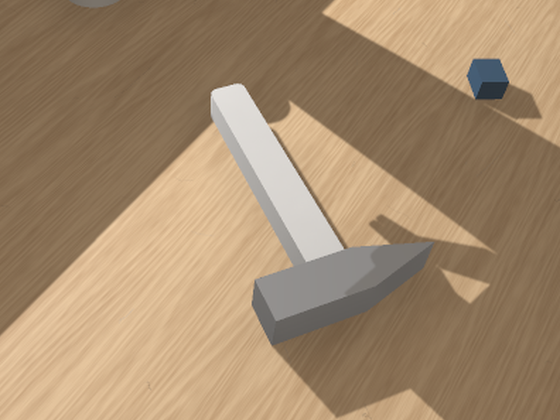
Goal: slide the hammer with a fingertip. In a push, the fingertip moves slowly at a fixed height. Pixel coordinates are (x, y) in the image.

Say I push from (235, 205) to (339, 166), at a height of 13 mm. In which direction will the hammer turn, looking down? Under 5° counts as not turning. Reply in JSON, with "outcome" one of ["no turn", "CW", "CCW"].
{"outcome": "CW"}
